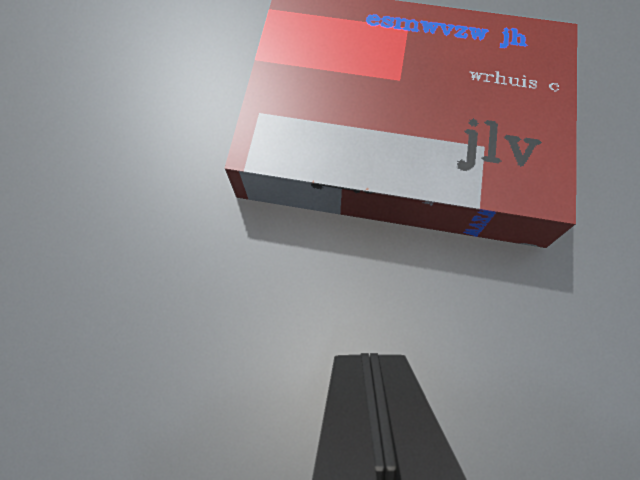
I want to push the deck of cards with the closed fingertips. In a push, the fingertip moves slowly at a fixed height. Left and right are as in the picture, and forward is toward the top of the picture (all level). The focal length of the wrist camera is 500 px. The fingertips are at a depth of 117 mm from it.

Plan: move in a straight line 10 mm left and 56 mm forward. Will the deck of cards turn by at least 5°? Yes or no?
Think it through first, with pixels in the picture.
The push goes from (368, 365) to (324, 153).
In the picture, it goes mostly up.
The center of mass is at (405, 111). Projected to the push's height, it's at (408, 102).
The push's line passes left of the center of mass.
Pushing up, left of the center of mass, turns it clockwise.
Answer: Yes

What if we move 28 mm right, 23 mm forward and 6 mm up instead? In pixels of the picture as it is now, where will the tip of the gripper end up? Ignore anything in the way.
(484, 263)

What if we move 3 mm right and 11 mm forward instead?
(379, 319)

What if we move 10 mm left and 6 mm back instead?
(324, 390)
